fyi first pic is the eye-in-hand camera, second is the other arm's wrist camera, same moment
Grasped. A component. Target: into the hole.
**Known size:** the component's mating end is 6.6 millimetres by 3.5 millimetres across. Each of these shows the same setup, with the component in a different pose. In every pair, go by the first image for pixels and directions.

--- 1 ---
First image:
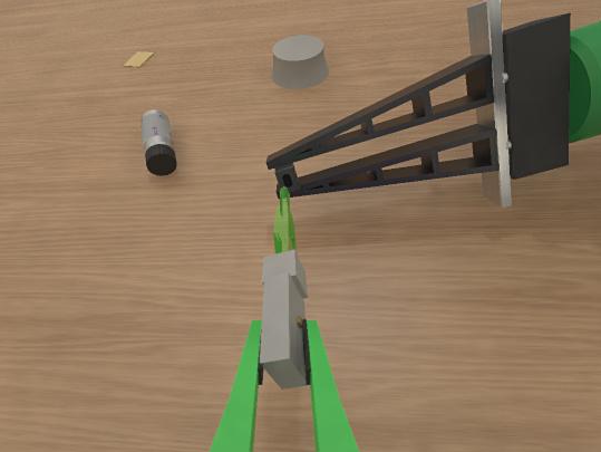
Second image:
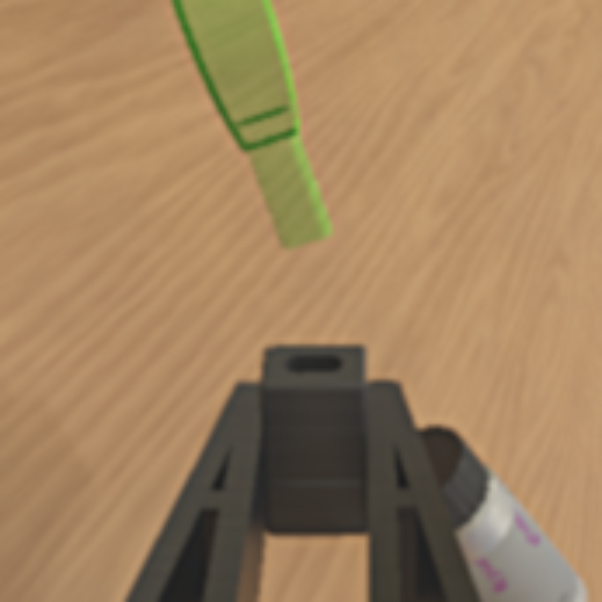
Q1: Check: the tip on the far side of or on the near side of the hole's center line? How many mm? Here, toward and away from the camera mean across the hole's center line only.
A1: far side, 1 mm

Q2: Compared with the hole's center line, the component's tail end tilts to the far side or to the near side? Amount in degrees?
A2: far side, 19°

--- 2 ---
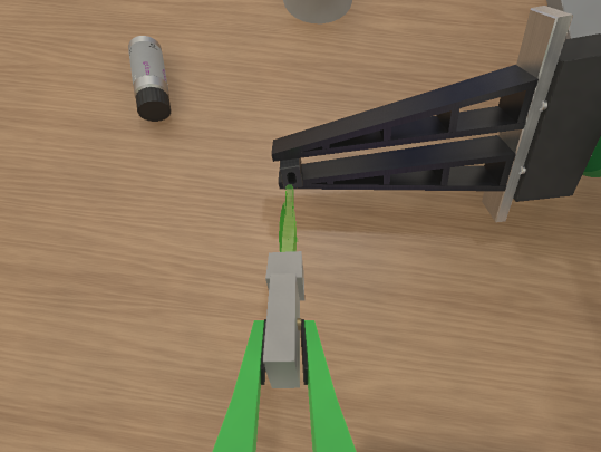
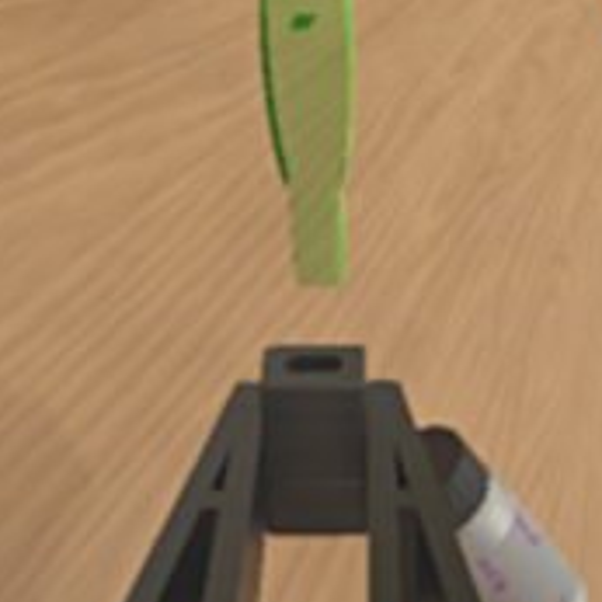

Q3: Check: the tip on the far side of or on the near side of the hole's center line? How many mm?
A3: near side, 1 mm

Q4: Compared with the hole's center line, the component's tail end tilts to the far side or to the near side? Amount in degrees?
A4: far side, 2°

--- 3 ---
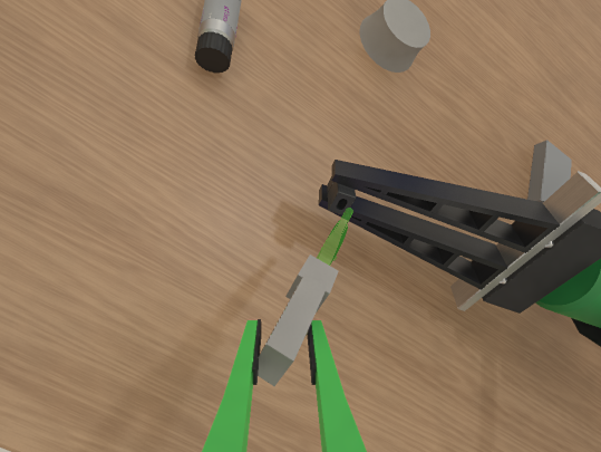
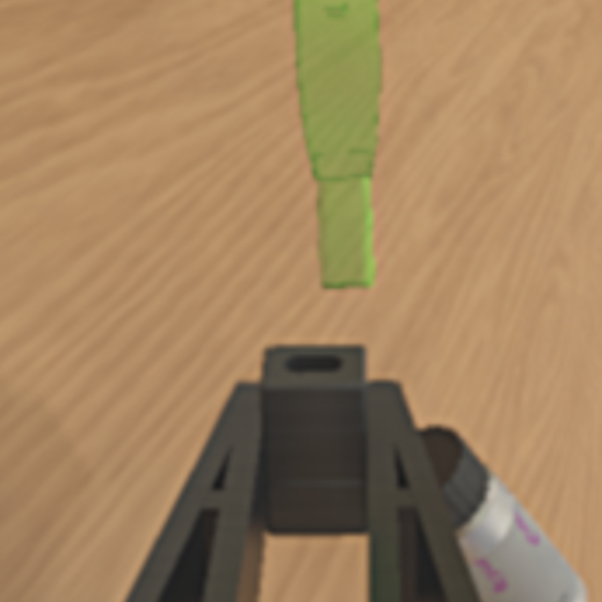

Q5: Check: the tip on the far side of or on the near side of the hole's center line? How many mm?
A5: near side, 4 mm

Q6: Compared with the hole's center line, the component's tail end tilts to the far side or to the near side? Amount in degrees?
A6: near side, 9°
